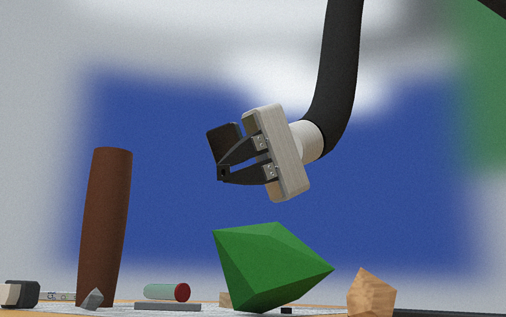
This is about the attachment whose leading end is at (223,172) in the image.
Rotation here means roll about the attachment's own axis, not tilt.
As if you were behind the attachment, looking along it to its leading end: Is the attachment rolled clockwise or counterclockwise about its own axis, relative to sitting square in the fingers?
Counterclockwise
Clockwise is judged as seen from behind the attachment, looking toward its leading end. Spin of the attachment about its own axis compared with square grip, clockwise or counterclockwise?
Counterclockwise
